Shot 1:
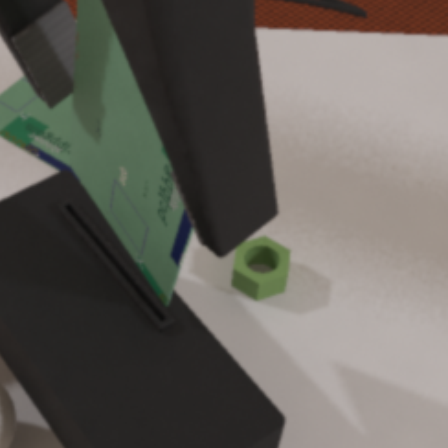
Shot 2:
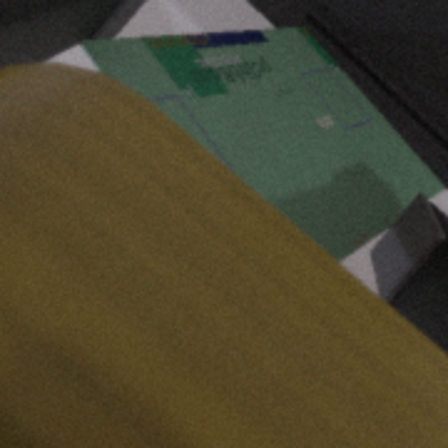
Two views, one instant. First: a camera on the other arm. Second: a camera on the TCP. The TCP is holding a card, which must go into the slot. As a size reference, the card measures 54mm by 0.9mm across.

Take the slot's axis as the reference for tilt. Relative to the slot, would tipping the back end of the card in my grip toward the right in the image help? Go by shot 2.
Yes
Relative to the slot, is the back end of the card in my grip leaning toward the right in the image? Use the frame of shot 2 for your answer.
No
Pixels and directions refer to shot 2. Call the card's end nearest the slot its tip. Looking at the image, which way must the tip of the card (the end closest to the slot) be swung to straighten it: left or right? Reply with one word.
left
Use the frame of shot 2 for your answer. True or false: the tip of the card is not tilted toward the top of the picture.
True
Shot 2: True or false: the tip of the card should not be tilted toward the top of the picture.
False
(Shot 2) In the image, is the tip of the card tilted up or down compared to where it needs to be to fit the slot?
down
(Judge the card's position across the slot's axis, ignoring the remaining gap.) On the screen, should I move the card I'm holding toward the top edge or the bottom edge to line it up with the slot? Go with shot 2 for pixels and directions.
top
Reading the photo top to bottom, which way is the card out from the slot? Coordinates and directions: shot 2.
Toward the bottom
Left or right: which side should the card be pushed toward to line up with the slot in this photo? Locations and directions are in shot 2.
right
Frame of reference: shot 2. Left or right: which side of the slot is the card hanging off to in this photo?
left
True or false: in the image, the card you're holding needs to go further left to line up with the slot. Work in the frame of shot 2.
False
